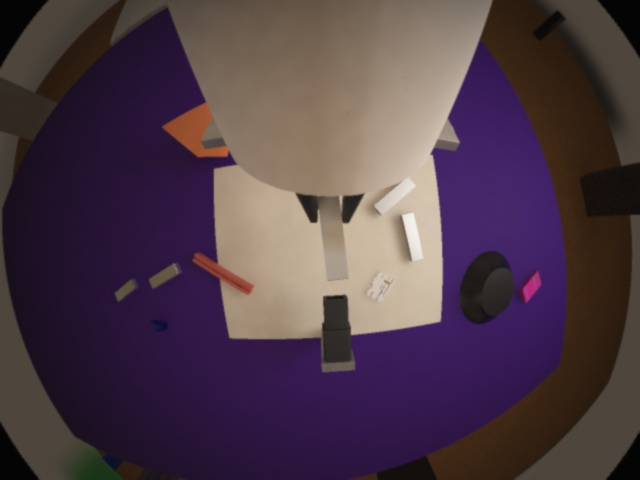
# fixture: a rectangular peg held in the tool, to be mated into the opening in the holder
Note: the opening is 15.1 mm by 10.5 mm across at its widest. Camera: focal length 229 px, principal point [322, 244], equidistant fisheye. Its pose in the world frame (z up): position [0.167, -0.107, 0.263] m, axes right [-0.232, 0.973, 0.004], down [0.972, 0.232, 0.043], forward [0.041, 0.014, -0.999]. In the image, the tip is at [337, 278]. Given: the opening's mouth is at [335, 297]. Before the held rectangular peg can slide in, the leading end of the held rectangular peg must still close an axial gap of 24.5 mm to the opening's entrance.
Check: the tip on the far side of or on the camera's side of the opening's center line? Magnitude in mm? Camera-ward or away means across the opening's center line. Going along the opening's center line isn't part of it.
Can't tell exactly from this view: somewhere between 47.0 mm to the camera's side and 33.0 mm to the camera's side. A closer look or another angle would help.
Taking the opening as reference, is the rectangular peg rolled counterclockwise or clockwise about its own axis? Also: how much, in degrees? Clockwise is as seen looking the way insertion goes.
2° clockwise
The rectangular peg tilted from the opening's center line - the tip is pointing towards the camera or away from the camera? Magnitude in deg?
0°
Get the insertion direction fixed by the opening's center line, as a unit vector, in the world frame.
[0.96, 0.28, 0.00]
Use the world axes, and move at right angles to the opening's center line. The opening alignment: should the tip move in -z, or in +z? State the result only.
-z
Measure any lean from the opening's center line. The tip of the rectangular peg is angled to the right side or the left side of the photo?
It is angled to the right side.
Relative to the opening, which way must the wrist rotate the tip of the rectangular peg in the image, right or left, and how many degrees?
Left, 4 degrees
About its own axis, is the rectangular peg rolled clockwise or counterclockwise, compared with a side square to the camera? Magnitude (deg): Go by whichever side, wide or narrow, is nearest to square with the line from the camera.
1° counterclockwise
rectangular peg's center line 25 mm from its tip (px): [333, 242]
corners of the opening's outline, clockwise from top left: [326, 296], [343, 295], [344, 298], [326, 299]
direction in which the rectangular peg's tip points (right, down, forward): [0.12, 0.99, 0.04]
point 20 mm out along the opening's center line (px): [334, 275]
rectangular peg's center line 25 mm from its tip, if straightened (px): [335, 242]
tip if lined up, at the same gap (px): [333, 270]
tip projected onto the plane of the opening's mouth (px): [339, 312]
